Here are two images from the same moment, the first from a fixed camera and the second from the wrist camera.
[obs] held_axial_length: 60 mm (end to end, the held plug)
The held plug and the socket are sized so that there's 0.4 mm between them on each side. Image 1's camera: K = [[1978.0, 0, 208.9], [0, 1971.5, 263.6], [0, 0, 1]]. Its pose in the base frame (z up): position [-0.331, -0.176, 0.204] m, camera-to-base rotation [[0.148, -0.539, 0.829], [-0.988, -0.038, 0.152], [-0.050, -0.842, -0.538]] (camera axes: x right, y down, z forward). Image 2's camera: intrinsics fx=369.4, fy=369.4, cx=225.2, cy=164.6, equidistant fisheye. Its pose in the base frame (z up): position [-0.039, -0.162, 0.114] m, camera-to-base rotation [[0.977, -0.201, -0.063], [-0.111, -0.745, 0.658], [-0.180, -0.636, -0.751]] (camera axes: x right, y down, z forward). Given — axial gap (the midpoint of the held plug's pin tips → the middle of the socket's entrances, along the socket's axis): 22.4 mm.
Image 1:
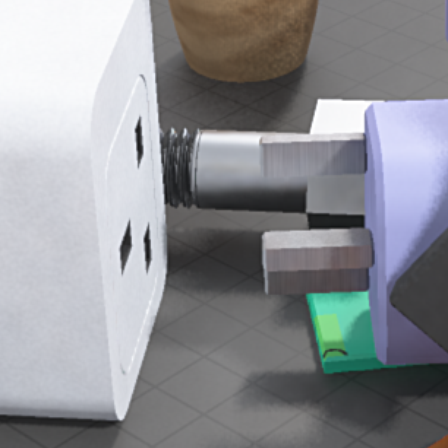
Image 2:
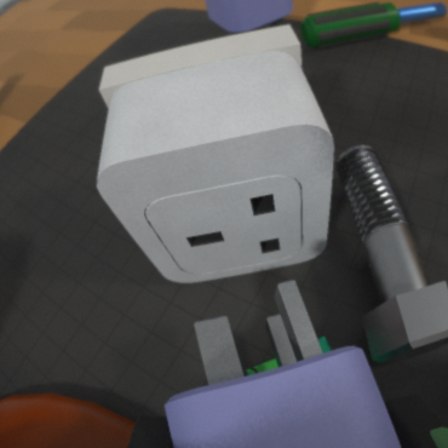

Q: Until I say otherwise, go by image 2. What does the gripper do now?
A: Tilt the held plug's back end 8° left, pivoting on its tip. Roll it 11° counterclockwise, as seen from its back end. Move the held plug 0.9 mm right and 0.9 mm to the near side. Then slide it straight in.
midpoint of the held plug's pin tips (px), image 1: [262, 235]
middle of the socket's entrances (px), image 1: [133, 224]
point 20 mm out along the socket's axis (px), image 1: [248, 228]
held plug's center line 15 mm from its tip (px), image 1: [350, 232]
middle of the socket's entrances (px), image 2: [232, 234]
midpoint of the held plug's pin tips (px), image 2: [240, 314]
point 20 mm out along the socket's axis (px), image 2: [242, 303]
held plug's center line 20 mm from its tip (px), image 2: [263, 390]
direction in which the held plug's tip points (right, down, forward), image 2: [-0.24, -0.71, 0.66]
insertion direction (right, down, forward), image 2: [-0.11, -0.75, 0.66]
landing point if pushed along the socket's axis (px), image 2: [229, 236]
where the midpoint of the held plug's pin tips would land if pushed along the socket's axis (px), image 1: [133, 230]

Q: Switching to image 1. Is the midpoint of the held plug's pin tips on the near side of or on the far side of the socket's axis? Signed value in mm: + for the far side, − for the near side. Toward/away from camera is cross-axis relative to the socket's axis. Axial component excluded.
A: -0.4
